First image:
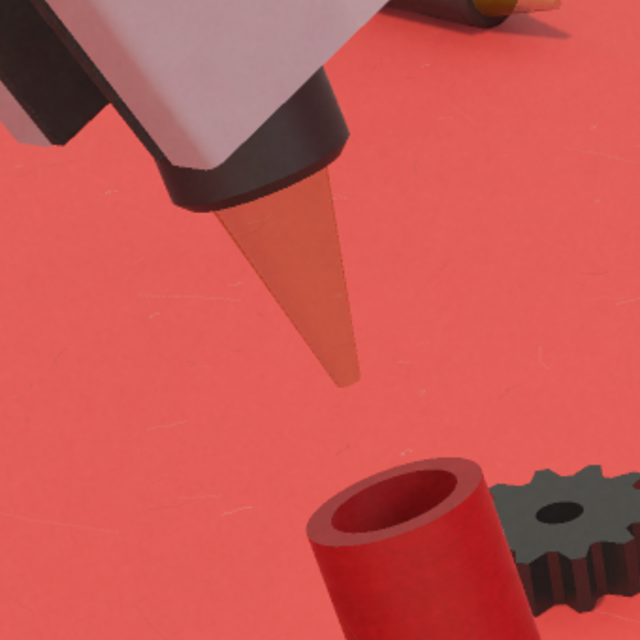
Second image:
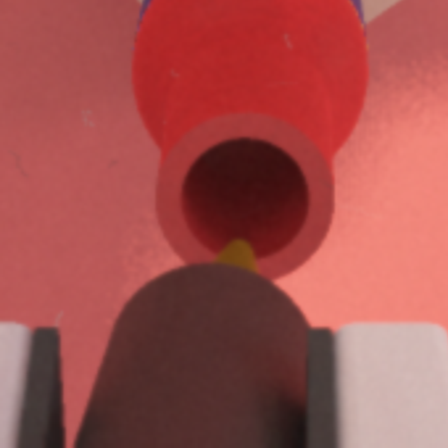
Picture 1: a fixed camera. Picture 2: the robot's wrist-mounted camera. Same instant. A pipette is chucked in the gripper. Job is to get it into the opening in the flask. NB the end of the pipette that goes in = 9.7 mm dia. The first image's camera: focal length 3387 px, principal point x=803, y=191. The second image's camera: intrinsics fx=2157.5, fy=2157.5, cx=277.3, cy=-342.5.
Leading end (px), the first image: x=349, y=382
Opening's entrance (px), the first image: x=394, y=500
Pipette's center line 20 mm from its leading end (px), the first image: x=253, y=147
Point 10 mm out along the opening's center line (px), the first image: x=353, y=387
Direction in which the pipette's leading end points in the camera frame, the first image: [0.33, 0.91, 0.25]
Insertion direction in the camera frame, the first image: [0.28, 0.91, 0.31]
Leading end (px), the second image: x=239, y=252
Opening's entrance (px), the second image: x=245, y=199
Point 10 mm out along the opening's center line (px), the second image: x=243, y=249
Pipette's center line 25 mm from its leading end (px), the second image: x=202, y=412
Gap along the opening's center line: 10 mm
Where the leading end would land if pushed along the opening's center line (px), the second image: x=241, y=199
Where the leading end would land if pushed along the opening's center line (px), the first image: x=391, y=500
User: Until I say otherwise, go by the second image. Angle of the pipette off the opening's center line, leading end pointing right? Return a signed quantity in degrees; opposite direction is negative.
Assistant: 4
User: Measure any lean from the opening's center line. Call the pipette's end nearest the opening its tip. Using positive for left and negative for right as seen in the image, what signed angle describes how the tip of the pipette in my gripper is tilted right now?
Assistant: -4°
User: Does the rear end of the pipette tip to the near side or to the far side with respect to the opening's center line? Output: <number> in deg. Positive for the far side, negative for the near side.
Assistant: 1
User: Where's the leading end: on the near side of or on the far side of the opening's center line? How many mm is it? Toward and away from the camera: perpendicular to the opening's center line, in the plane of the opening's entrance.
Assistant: 0 mm
